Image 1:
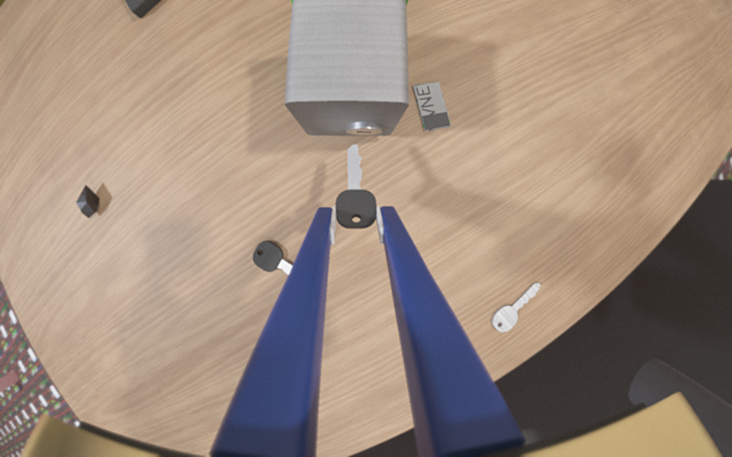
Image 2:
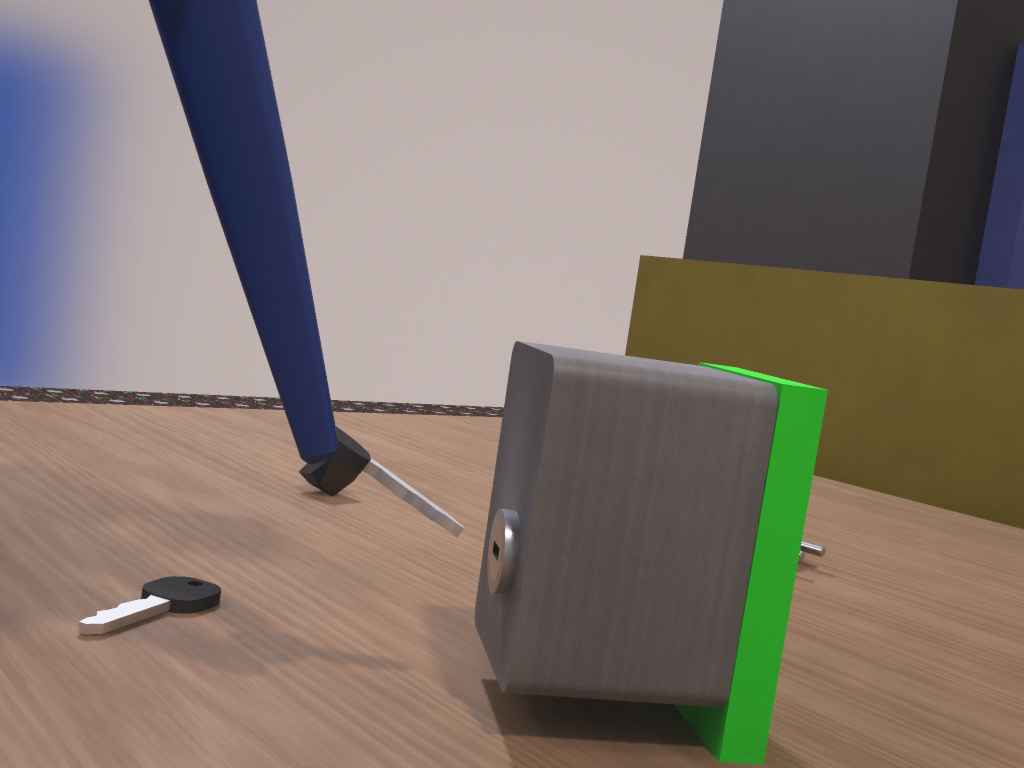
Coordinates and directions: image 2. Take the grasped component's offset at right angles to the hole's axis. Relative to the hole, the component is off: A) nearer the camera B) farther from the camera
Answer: B

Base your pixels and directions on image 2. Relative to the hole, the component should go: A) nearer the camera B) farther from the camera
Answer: A

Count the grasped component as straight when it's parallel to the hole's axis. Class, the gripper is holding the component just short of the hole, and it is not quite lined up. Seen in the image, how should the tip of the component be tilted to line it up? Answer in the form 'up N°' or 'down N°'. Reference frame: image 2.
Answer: up 29°

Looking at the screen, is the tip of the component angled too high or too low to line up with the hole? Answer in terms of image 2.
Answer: Too low

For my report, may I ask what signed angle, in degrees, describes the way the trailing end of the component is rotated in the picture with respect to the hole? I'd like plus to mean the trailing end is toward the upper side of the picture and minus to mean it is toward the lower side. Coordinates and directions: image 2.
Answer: +29°

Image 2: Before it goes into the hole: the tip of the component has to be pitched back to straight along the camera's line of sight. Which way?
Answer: Toward the lens

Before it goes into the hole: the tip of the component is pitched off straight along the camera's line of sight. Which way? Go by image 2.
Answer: Away from the lens

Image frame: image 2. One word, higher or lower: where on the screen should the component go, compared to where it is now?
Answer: lower

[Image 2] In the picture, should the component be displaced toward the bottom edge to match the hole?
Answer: Yes
